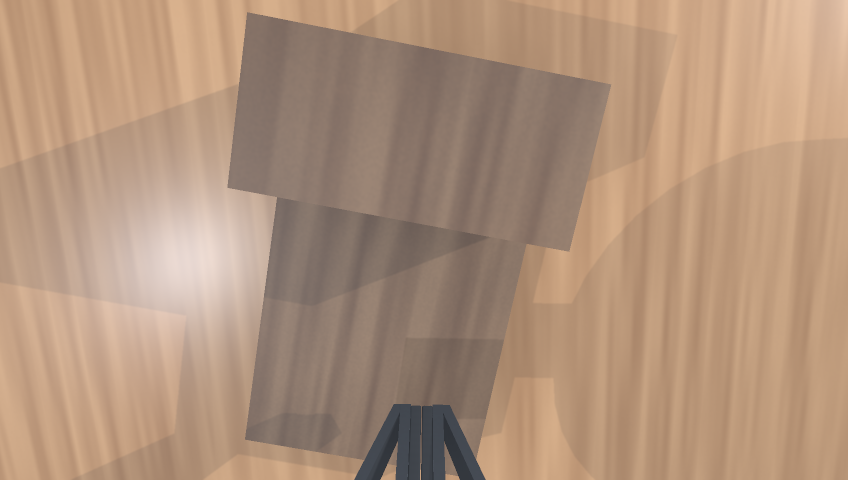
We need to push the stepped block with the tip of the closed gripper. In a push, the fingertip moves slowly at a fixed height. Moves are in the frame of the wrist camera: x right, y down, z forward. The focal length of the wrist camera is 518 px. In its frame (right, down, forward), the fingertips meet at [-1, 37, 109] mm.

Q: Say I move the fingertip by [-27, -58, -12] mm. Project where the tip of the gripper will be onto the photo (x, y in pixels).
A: [279, 128]

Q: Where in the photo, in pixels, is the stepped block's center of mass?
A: [400, 230]

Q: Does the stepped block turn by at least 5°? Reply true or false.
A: true

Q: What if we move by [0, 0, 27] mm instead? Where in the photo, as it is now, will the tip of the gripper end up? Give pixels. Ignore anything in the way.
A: [422, 380]

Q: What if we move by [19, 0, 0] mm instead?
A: [512, 416]

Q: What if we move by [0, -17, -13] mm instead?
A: [421, 347]

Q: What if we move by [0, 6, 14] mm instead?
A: [421, 421]

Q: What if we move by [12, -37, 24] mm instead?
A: [470, 241]

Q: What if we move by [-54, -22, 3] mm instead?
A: [174, 307]
